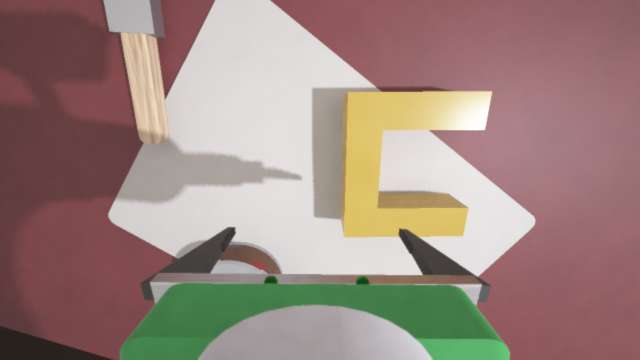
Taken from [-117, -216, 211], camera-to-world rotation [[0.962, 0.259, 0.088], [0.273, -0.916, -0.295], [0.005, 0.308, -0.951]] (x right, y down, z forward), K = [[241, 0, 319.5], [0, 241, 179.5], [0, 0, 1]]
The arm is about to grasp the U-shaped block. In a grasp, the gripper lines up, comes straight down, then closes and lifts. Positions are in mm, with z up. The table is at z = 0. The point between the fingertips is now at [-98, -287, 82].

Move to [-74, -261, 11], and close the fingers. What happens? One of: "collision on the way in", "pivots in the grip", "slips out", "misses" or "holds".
holds

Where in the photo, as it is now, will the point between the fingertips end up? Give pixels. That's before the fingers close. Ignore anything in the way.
[353, 169]

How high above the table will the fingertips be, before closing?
11 mm

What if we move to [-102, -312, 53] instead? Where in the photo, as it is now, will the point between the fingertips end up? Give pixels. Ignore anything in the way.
[303, 237]

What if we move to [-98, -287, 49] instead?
[317, 208]

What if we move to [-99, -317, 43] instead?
[306, 236]

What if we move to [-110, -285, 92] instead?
[298, 230]
